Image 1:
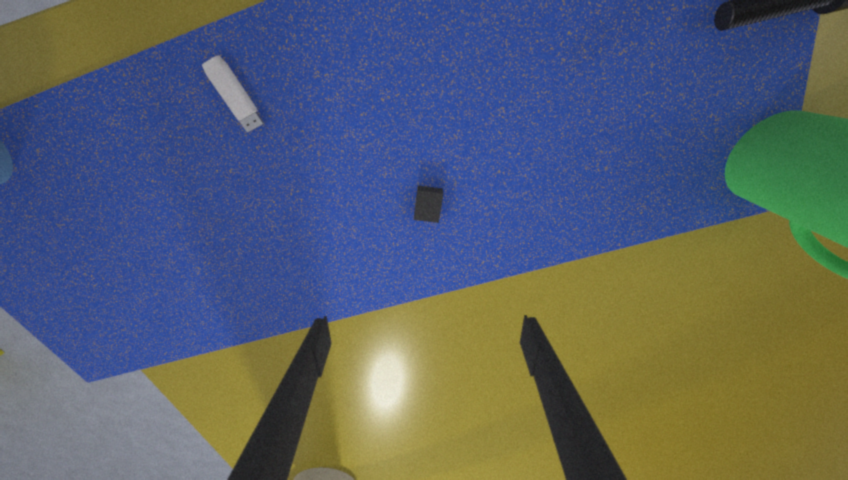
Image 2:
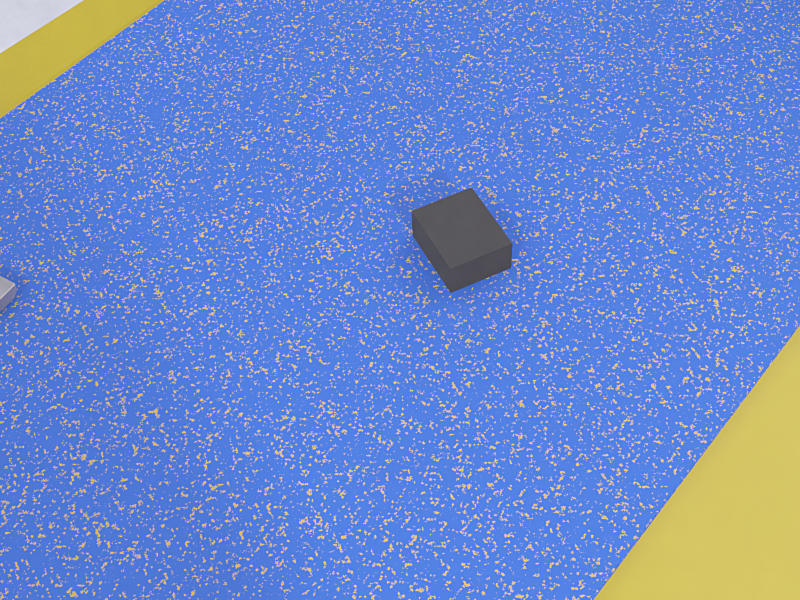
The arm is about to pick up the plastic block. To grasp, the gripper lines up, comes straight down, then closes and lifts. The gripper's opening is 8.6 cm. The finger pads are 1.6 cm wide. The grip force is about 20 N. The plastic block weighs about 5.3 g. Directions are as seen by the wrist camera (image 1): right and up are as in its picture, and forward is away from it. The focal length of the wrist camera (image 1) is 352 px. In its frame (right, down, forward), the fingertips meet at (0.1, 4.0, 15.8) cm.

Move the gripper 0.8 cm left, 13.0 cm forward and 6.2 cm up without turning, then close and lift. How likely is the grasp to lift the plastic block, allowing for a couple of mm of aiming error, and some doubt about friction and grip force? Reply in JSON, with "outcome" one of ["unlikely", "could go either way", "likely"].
{"outcome": "likely"}
